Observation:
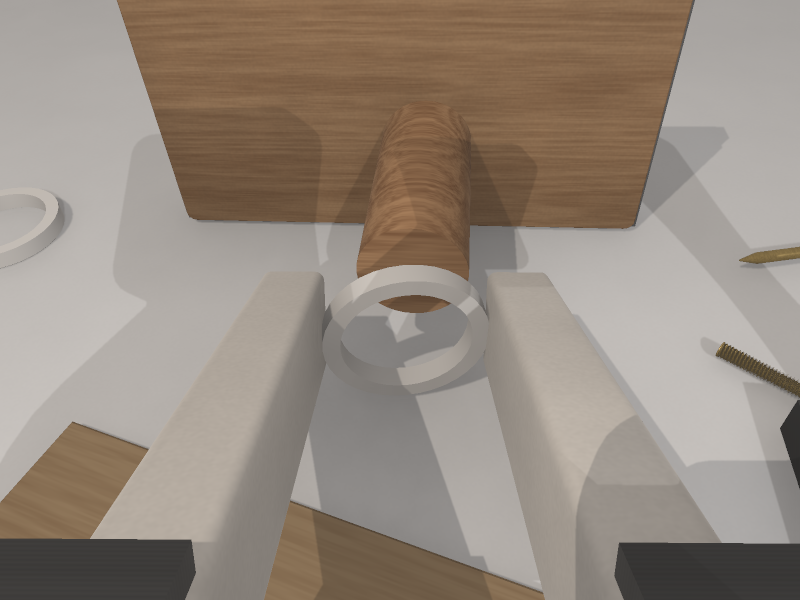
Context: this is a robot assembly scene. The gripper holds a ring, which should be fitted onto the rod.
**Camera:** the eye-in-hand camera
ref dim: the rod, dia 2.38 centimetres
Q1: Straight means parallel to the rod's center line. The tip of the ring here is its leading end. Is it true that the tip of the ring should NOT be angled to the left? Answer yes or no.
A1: yes

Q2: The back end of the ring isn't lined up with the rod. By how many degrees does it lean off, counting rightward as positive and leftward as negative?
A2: +12°

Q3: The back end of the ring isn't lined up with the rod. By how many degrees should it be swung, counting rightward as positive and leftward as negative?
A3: -12°

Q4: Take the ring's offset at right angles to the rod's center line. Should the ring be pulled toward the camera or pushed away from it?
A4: pulled
